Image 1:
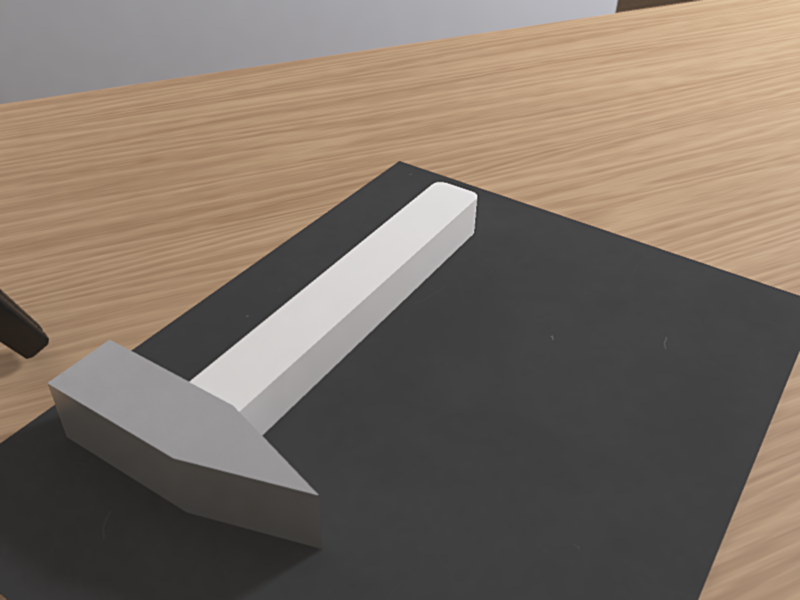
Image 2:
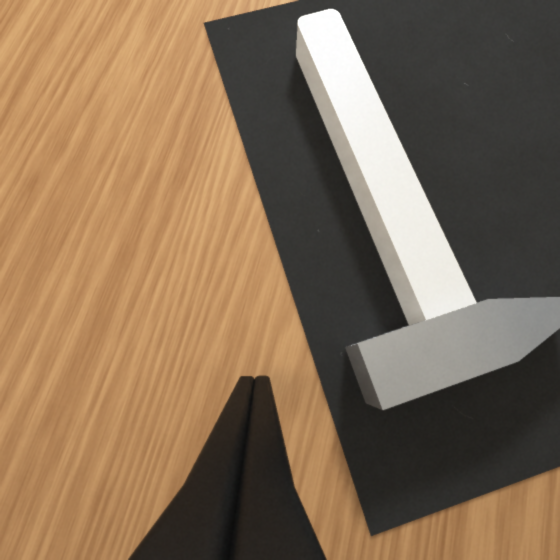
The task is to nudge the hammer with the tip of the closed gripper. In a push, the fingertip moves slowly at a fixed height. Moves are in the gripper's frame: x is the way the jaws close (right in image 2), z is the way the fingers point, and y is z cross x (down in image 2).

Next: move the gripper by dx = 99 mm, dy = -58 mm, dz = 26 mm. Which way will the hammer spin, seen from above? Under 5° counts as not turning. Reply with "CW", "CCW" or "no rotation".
CW
